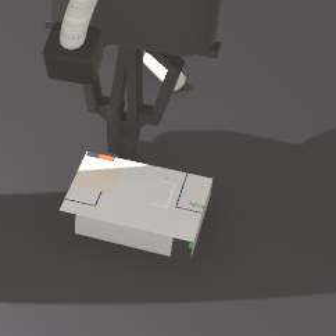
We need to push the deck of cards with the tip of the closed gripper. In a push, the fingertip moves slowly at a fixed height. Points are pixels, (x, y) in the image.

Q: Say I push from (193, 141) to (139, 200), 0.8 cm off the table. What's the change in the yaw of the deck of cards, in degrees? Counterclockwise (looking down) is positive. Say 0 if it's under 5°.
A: 0
